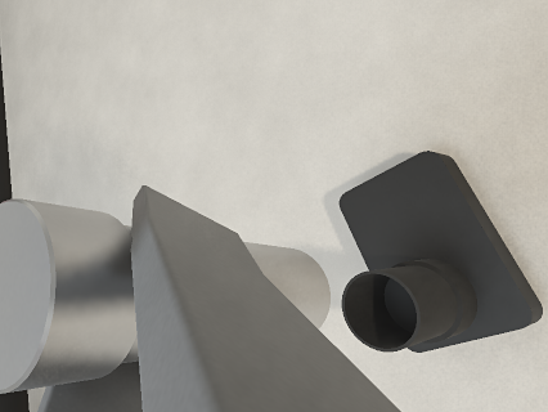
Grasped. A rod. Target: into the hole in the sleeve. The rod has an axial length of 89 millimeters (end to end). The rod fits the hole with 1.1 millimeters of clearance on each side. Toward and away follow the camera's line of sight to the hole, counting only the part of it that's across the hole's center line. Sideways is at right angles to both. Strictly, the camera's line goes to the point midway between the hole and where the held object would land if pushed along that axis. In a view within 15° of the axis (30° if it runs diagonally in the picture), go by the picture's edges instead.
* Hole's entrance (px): (378, 310)
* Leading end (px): (287, 292)
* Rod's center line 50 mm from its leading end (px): (168, 292)
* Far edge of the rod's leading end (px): (250, 300)
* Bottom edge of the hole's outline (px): (391, 348)
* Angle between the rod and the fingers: 54 deg
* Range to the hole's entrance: 20.6 cm
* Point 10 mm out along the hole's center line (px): (365, 313)
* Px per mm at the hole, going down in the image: 2.9
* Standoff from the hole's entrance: 66.6 mm
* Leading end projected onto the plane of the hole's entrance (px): (394, 276)
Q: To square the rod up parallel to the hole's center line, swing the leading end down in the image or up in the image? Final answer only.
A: Up
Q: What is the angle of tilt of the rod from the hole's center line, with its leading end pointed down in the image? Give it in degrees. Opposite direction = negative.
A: 4
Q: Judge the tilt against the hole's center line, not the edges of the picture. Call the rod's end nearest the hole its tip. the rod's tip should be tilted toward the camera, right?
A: yes
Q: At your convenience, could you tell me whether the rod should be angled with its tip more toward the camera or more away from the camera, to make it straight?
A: Toward
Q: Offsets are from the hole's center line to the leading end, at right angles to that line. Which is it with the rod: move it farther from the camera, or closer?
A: Move it farther from the camera, 10.1 mm.
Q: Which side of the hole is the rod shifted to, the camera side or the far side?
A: The camera side, 10.1 mm.
